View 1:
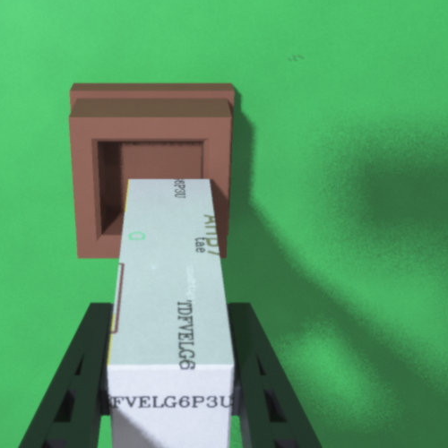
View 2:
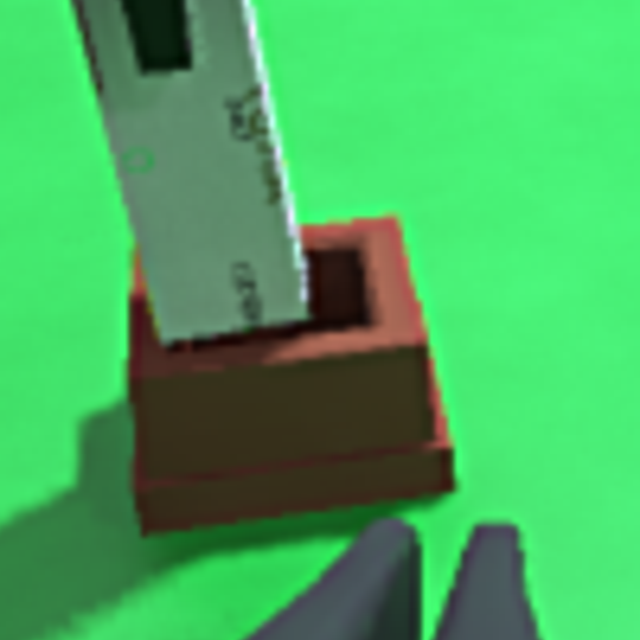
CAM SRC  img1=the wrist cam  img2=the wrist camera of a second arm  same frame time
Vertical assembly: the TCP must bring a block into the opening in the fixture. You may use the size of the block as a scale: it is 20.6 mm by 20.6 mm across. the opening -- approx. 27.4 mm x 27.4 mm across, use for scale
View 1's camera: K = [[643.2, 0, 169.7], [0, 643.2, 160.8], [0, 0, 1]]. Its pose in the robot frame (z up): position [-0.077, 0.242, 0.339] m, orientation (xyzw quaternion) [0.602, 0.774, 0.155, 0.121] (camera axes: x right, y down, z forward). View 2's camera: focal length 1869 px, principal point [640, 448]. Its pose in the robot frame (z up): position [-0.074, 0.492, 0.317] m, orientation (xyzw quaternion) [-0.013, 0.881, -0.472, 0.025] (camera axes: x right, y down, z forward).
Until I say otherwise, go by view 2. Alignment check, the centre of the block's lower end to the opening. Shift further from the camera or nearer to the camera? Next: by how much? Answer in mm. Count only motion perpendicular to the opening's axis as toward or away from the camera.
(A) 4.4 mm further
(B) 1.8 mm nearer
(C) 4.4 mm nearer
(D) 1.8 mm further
A
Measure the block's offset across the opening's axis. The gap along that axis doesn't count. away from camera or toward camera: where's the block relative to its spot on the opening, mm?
toward camera, 4.4 mm
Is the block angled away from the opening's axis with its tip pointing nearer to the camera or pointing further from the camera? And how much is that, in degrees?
0°
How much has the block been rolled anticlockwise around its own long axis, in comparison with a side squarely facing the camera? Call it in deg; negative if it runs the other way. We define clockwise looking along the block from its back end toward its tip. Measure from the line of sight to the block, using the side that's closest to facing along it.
-5
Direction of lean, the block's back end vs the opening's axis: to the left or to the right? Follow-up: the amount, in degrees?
left, 3°
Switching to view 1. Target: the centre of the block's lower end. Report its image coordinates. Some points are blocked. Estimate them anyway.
[168, 213]
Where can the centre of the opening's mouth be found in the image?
[151, 191]
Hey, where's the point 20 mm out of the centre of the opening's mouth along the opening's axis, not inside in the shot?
[148, 228]
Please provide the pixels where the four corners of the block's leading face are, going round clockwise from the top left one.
[130, 180], [207, 179], [205, 244], [132, 244]
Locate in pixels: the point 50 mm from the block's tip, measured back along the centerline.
[170, 343]
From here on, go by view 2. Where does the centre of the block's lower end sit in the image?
[233, 297]
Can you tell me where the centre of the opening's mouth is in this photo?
[271, 290]
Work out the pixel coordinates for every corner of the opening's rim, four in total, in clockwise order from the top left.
[176, 258], [358, 237], [373, 323], [175, 348]
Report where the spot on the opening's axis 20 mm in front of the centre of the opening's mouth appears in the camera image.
[251, 164]
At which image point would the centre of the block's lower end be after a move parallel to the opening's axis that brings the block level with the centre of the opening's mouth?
[236, 309]
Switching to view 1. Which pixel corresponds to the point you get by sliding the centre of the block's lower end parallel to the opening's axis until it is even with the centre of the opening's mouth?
[168, 209]
